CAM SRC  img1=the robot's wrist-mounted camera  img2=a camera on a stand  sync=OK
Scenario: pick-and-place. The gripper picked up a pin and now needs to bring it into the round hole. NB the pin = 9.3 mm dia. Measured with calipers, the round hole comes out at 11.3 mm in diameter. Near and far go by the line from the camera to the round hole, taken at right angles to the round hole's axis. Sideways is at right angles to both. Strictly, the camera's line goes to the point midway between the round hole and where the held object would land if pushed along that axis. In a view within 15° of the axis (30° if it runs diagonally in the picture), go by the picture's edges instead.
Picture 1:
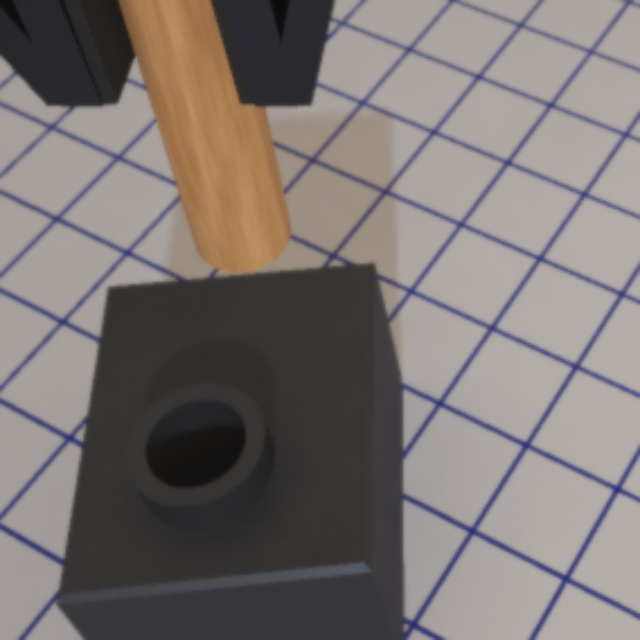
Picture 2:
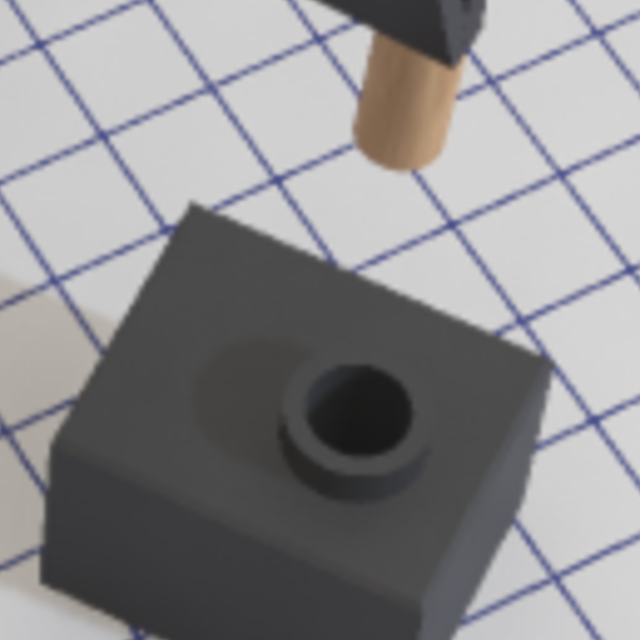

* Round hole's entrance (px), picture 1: (196, 442)
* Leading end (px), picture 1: (243, 233)
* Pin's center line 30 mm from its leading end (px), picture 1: (186, 19)
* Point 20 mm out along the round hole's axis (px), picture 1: (150, 348)
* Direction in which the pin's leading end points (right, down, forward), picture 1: [-0.06, 0.64, 0.77]
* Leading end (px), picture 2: (398, 133)
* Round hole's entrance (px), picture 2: (358, 410)
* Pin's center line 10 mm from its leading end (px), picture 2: (413, 73)
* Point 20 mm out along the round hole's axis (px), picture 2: (376, 306)
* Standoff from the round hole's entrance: 33 mm
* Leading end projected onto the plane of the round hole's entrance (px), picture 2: (368, 308)
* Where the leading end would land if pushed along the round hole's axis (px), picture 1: (302, 400)
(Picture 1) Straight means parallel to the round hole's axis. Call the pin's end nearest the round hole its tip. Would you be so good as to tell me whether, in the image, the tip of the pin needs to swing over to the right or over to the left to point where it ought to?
It needs to swing 2° over to the right.
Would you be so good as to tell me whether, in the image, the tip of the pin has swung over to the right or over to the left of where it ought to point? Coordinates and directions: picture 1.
It has swung 2° over to the left.
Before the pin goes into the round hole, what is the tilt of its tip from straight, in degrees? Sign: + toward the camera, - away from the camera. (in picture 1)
-2°
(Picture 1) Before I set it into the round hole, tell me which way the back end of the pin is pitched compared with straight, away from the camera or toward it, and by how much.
Toward the camera by 2°
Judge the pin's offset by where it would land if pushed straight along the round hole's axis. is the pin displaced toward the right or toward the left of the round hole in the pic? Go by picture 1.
toward the right
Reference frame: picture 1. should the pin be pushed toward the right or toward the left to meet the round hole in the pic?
toward the left
